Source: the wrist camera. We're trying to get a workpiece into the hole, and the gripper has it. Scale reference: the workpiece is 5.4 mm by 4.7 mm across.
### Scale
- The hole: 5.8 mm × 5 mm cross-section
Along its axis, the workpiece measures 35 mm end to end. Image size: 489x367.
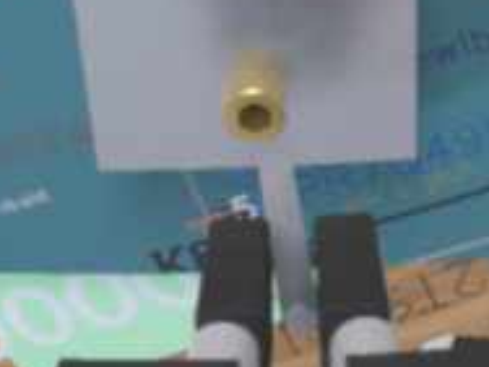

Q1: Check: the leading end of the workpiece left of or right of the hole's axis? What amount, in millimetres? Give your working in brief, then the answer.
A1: Tip at x=274, y=165, hole at x=254, y=118
Gap along the axis ≈ 7.0 mm
Pushed straight in, it lands at x=275, y=140
Its miss has a component of 20.9 px right
Scale that way ≈ 6.56 px/mm
Offset = 20.9 / 6.56 = 3.2 mm
Final answer: Right, 3.2 mm

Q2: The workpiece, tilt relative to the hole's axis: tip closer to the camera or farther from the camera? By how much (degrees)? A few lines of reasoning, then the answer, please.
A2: If it were straight, the workpiece would be seen about 34° from end-on
It's seen about 35° from end-on
Its rear end leans 35 - 34 = 1° farther from the camera, so its tip points closer to the camera
Final answer: Closer, 1°

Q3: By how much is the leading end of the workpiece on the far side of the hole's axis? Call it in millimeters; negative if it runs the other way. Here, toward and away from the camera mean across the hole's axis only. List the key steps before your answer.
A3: Tip at x=274, y=165, hole at x=254, y=118
Gap along the axis ≈ 7.0 mm
Pushed straight in, it lands at x=275, y=140
Its miss has a component of 21.5 px farther from the camera
Scale that way ≈ 5.49 px/mm
Offset = 21.5 / 5.49 = 3.9 mm
Final answer: 3.9

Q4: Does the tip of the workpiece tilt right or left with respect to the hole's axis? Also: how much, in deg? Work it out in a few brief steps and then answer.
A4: Tip at x=274, y=165
30 mm back along its center line: x=297, y=298
If it were straight, that would be at x=274, y=297
The difference has a component of 23.1 px right
At about 8.01 px/mm, that's 23.1 / 8.01 = 2.9 mm
Its rear end leans asin(2.9 / 30) = 6° that way, so its tip points left
Final answer: Left, 6°
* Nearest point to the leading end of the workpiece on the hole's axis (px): x=253, y=143
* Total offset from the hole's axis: 5.0 mm
